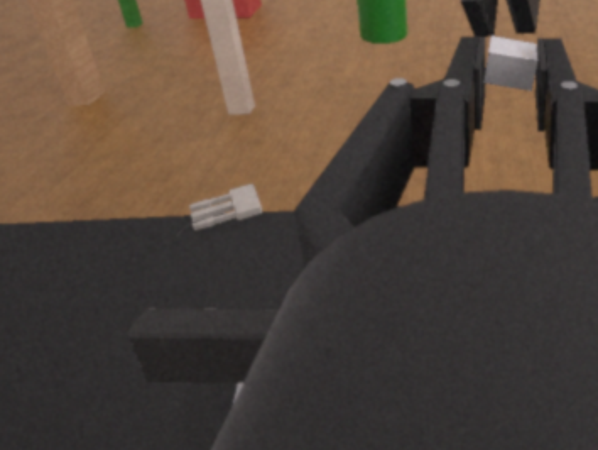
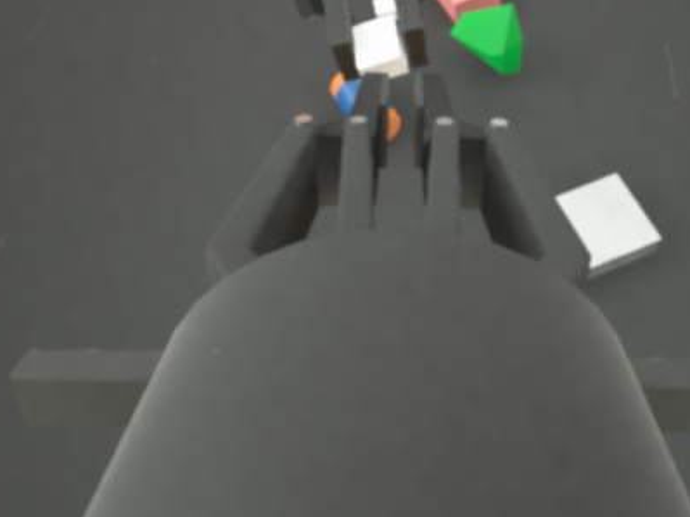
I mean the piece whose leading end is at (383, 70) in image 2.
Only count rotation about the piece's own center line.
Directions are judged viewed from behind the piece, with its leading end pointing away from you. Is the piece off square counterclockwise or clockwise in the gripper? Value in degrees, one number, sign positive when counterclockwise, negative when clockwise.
-9

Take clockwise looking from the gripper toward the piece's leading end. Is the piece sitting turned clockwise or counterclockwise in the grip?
clockwise
